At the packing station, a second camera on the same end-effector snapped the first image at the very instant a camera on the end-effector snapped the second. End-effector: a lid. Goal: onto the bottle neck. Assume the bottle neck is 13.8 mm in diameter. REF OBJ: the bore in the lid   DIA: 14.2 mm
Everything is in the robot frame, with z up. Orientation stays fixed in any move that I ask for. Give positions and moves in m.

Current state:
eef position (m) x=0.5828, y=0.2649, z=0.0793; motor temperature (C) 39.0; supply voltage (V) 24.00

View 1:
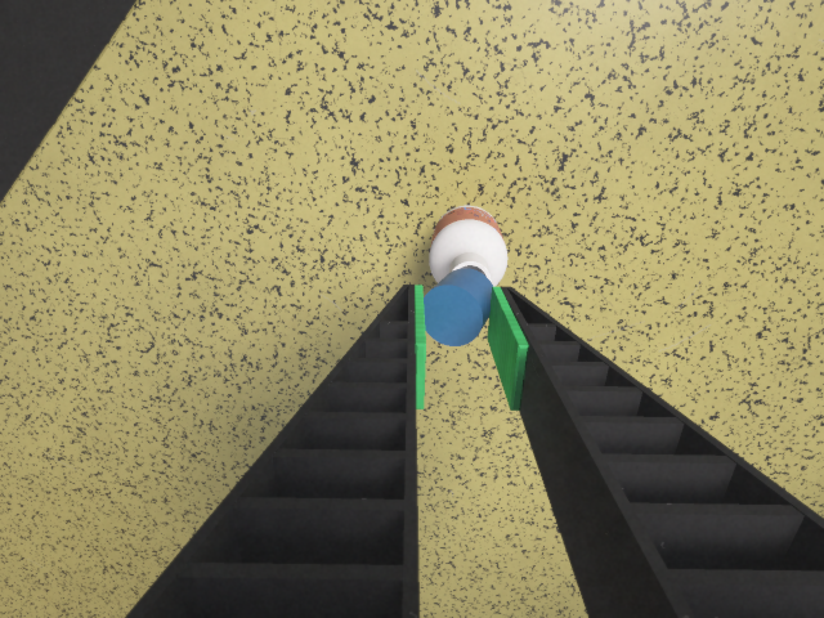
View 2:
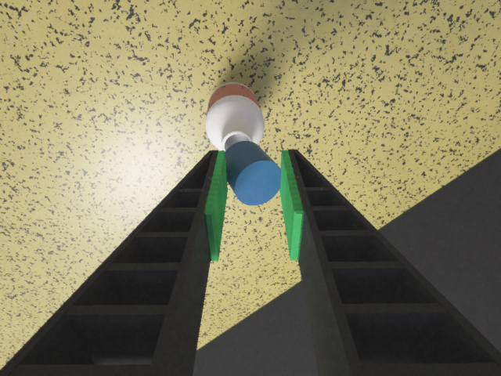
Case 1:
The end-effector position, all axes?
x=0.5828, y=0.2649, z=0.0793
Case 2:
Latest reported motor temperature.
39.0 C
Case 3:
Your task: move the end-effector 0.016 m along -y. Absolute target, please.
x=0.5828, y=0.2489, z=0.0793
